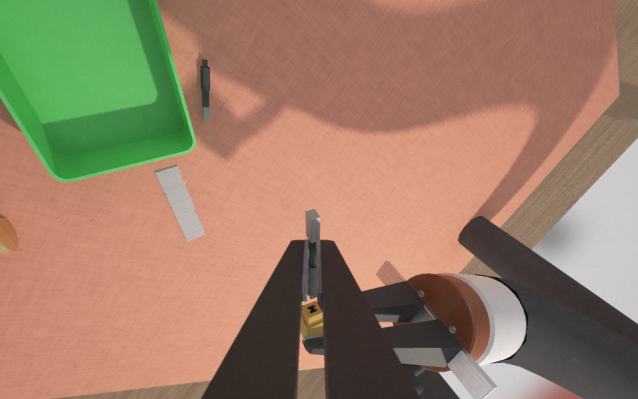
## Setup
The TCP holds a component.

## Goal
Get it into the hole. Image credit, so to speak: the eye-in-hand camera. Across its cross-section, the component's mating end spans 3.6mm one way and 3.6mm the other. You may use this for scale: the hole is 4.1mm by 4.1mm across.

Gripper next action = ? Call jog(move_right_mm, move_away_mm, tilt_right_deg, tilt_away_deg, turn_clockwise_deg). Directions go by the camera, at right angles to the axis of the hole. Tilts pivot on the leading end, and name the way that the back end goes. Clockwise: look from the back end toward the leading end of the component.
jog(0.2, -0.1, 0, 0, 0)
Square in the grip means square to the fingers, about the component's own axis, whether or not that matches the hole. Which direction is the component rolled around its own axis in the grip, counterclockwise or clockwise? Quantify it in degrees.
Unclear from this view: probably between 20° counterclockwise and 59° counterclockwise. I'd look again from closer, or from another side.
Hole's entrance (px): (312, 309)
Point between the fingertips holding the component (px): (312, 243)
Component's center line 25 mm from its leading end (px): (312, 261)
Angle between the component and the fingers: 73°
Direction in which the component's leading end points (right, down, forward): [-0.02, 0.79, 0.61]
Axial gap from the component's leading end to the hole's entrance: 11 mm
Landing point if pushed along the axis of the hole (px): (311, 309)
